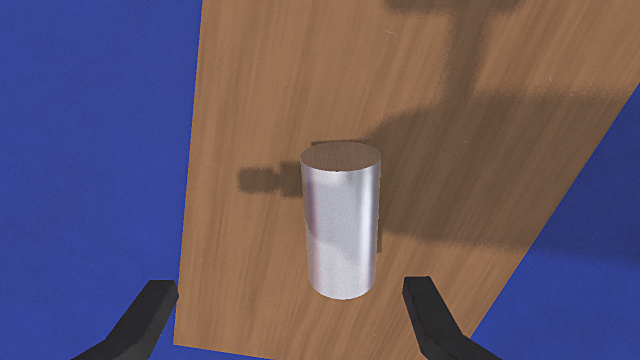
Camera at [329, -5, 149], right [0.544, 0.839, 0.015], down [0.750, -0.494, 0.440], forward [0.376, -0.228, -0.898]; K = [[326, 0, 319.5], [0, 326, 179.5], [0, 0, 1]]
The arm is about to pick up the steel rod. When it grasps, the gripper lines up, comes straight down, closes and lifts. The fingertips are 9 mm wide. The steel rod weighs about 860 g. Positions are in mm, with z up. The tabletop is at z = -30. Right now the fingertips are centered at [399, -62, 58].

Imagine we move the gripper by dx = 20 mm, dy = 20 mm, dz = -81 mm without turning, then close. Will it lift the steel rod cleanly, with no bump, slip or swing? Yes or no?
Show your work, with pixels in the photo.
Open fingertips: [276, 197] and [415, 195]
Their height above the table: 7 mm
Way in: clear.
The fingers overlap it by 35 mm from their tips.
Width at the pads: 41 mm
Once gripped, the pads press on it head-on.
Weight: about 860 g
Center of mass: [341, 219], 8 mm horizontally from the middle of where it's gripped
The pads can hold that.
Answer: Yes
